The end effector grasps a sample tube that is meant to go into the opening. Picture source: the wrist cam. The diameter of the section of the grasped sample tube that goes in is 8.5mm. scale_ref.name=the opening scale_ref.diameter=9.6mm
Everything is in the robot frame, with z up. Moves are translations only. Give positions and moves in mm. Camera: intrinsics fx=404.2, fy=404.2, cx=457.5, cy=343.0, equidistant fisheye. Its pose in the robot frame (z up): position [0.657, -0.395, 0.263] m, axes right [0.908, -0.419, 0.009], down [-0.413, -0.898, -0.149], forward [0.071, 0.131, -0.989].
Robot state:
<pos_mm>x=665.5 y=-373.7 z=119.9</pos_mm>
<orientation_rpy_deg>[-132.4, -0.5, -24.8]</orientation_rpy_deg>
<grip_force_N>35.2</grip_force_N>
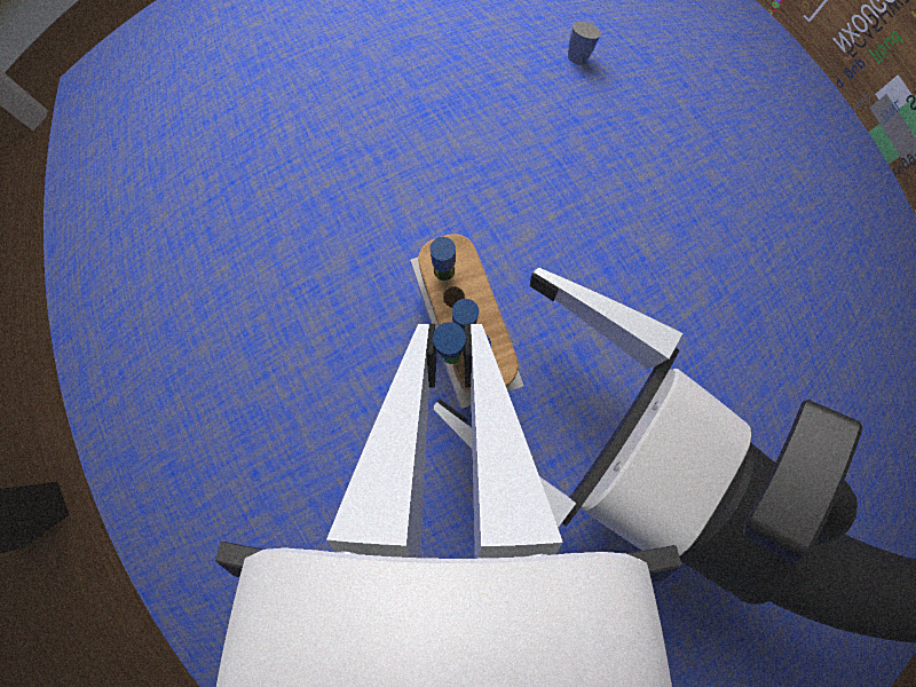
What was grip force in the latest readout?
35.2 N

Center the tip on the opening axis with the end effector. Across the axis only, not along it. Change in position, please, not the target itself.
x=11.9 y=23.5 z=0.0
